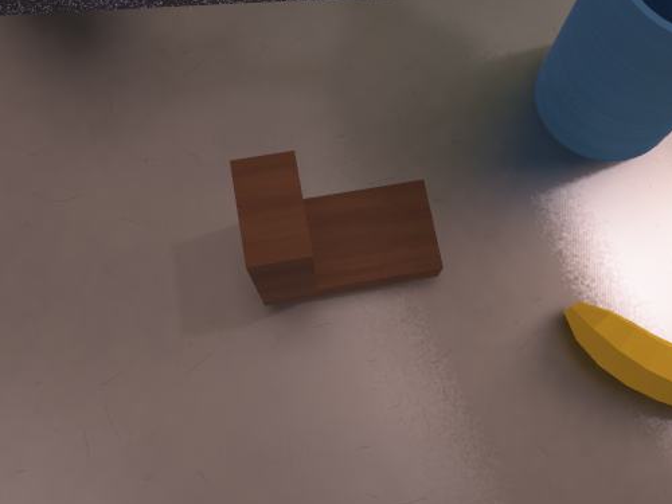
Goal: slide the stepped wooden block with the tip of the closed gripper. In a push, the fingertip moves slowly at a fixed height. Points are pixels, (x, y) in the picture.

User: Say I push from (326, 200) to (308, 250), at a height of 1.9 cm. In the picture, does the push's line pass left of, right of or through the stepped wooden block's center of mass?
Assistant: Through it

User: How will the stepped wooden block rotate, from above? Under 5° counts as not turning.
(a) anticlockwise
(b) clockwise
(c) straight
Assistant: c
